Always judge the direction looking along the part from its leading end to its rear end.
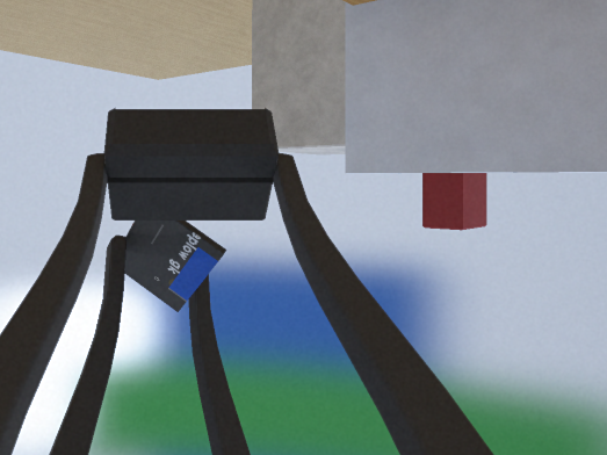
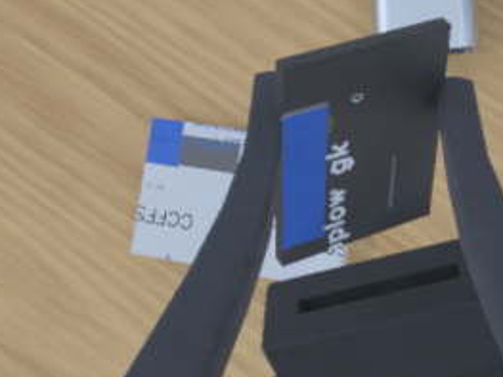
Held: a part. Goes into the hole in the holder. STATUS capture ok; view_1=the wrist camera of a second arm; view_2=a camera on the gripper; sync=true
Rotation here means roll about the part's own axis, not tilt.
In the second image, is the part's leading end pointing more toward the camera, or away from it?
Away
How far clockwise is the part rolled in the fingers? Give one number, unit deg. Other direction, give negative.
30
